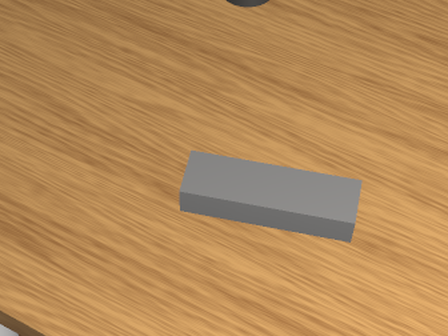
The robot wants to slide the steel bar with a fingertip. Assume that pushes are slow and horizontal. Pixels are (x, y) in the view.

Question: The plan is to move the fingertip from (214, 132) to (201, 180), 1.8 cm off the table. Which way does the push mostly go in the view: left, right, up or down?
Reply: down

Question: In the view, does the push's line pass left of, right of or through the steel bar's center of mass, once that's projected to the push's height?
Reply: Left of it

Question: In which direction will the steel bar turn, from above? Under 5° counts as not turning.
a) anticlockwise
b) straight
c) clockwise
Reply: a
